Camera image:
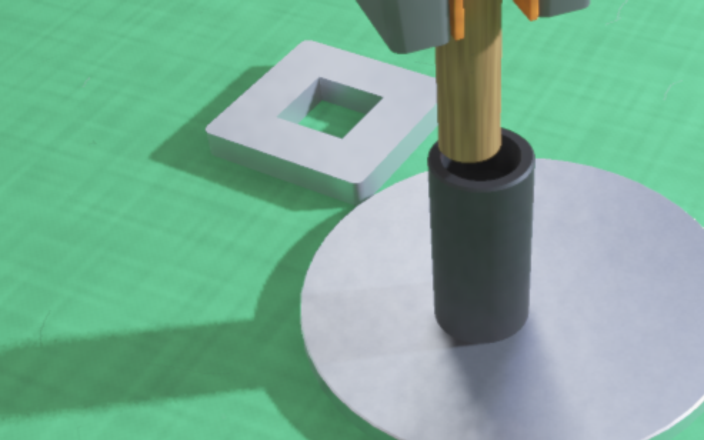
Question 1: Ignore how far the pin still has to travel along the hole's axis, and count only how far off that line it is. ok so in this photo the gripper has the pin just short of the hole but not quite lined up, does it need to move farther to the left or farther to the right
farther to the right
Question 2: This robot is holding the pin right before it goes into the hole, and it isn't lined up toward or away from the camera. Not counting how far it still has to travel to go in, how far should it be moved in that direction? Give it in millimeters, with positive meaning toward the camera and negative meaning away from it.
-0.8 mm
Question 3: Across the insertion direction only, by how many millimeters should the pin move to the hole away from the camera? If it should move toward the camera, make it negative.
+0.8 mm
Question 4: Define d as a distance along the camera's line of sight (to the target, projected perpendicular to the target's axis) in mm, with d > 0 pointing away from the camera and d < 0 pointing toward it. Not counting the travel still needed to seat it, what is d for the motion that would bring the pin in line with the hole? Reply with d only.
0.8
